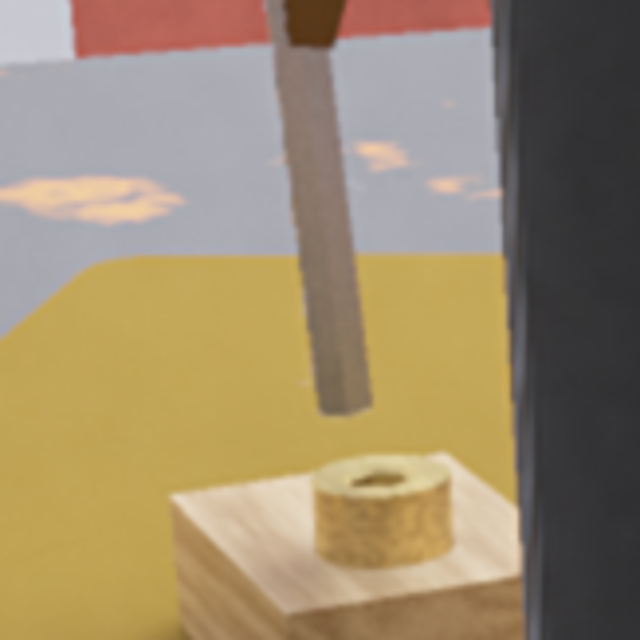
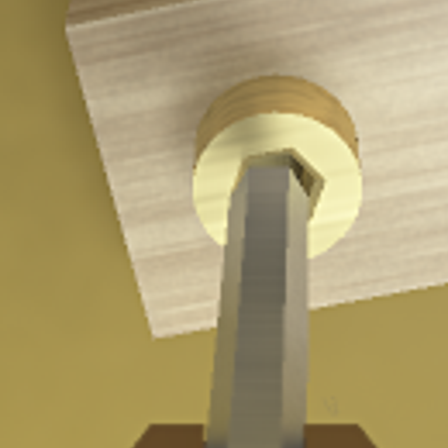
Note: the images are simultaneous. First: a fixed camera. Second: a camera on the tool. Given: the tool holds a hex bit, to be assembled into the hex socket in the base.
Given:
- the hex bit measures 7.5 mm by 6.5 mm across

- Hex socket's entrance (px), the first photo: (380, 475)
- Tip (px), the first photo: (345, 410)
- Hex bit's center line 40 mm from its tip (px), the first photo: (304, 82)
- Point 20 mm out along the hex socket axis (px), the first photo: (370, 313)
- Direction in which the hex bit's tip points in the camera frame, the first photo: [0.11, 0.95, 0.30]
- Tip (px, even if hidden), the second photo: (269, 196)
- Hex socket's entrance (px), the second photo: (277, 189)
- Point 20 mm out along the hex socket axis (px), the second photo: (279, 290)
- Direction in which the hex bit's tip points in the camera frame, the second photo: [0.03, -0.44, 0.90]
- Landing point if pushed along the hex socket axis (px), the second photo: (268, 155)
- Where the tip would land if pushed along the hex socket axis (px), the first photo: (350, 480)
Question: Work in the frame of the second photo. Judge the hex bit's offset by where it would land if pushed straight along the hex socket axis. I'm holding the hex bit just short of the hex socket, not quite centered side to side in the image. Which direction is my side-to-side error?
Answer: Leftward.
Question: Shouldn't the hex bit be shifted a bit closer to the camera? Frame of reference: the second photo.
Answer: No
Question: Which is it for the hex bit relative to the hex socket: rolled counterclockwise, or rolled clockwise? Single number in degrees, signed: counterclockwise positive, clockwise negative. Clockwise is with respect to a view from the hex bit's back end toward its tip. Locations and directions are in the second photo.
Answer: -12
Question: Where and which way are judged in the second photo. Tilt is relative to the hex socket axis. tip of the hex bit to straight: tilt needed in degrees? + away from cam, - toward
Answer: -3°
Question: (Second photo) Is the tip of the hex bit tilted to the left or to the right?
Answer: The tip is tilted to the right.
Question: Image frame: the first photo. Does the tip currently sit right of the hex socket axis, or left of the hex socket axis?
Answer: Left
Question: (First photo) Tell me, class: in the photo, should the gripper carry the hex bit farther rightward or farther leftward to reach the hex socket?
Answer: It should carry it farther rightward.
